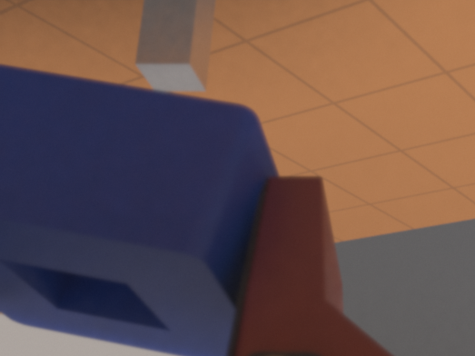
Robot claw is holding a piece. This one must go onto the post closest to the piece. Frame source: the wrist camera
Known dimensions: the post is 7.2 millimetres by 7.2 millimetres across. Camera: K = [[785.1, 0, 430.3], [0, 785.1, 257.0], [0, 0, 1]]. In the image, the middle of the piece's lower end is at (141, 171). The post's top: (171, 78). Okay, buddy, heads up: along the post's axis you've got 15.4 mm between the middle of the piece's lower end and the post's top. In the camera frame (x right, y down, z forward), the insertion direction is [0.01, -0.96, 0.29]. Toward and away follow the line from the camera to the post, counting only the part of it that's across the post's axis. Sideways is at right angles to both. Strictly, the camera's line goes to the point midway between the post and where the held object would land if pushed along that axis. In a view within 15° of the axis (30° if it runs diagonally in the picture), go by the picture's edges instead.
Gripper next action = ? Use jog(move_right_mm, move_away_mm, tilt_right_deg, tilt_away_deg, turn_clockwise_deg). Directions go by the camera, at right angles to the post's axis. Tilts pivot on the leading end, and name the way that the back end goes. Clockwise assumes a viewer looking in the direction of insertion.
jog(2.2, 3.2, 13, 4, 0)
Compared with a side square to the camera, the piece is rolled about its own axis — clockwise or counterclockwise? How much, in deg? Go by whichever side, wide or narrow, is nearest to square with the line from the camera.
Counterclockwise, 29°
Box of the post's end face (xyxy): [135, 64, 205, 91]
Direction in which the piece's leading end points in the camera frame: [0.20, -0.89, 0.41]
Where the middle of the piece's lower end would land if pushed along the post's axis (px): (155, 63)
